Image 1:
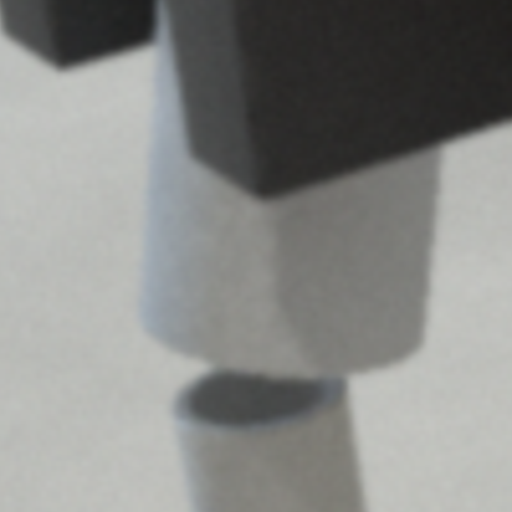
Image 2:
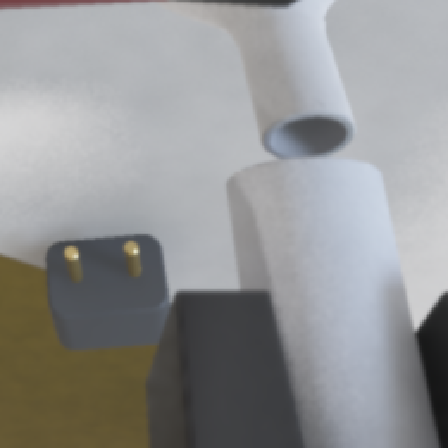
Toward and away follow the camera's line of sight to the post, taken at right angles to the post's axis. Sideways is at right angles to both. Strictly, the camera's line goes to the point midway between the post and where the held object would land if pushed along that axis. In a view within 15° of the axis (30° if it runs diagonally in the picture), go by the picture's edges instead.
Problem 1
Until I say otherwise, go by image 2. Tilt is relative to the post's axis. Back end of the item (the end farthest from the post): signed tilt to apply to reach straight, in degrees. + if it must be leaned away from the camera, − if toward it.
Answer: -12.8°

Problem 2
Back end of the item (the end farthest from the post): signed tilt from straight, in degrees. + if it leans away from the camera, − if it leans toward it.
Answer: 12.8°

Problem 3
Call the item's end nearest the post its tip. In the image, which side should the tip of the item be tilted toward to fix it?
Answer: Left

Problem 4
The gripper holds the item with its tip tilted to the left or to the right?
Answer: The tip is tilted to the right.

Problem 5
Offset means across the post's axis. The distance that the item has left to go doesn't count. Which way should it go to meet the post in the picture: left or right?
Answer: Right

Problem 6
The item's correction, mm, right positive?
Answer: 1.8 mm

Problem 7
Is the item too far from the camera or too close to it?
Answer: Too far from the camera, by 0.8 mm.
